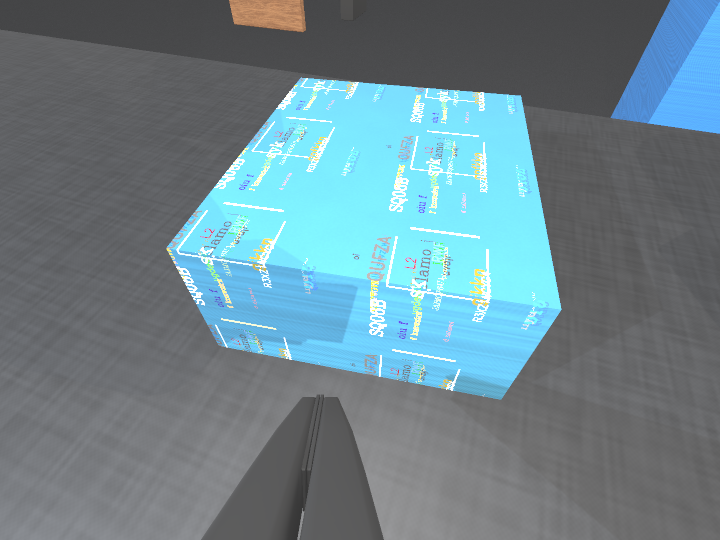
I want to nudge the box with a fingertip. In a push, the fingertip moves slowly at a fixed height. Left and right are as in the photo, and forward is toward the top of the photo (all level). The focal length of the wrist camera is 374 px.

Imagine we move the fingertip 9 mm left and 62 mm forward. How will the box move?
It slides, and turns clockwise by about 10° (seen from above).
